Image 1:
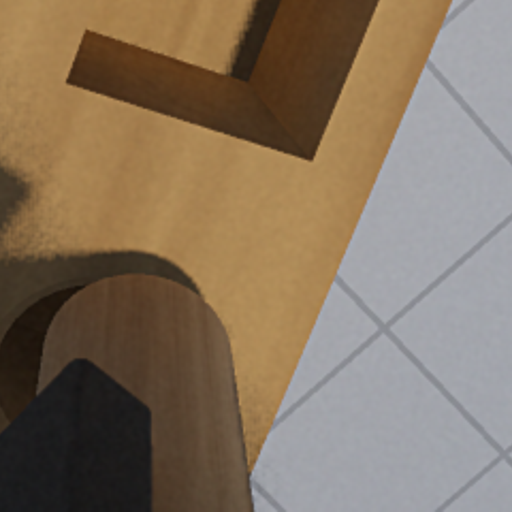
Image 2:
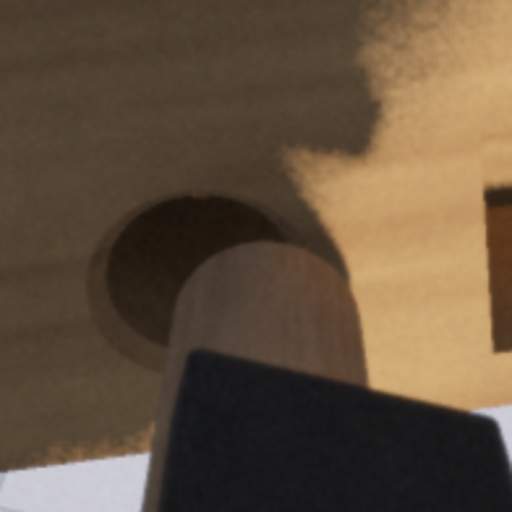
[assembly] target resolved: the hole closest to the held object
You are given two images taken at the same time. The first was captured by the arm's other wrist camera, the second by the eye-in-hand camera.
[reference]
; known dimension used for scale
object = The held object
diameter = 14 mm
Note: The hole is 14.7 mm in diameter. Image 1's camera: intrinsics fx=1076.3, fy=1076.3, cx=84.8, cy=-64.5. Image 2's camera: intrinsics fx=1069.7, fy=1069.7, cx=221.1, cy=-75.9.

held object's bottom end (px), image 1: (137, 360)
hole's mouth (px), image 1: (89, 381)
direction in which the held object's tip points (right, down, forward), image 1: [0.05, -0.20, 0.98]
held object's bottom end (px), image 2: (266, 328)
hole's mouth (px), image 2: (200, 287)
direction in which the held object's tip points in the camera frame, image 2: [0.05, -0.20, 0.98]
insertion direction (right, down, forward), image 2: [-0.04, -0.33, 0.94]
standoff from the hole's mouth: 3.5 mm
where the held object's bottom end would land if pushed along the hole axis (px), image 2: (263, 297)
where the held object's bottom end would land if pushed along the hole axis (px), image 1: (130, 334)
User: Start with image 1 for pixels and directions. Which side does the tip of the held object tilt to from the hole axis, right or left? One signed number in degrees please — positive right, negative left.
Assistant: 9.2
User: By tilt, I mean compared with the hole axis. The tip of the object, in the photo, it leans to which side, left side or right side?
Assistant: right
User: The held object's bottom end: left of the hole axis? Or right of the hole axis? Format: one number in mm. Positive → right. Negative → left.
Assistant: 3.9
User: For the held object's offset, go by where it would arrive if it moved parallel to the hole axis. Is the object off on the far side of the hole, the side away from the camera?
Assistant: No
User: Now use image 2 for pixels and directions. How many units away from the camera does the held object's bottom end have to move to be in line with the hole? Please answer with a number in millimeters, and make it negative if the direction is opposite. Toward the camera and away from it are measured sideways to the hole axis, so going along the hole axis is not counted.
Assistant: -1.3
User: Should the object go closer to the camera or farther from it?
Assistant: Closer
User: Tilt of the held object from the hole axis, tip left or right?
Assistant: right
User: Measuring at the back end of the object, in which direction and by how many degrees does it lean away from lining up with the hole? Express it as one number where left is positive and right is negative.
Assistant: +4.6°
